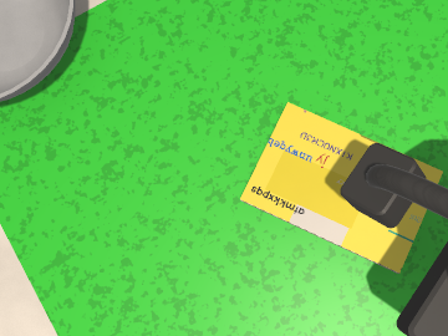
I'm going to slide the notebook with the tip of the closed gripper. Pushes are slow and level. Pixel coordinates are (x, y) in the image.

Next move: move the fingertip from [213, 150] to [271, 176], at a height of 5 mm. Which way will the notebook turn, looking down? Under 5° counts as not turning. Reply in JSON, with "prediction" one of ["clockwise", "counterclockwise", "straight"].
{"prediction": "straight"}
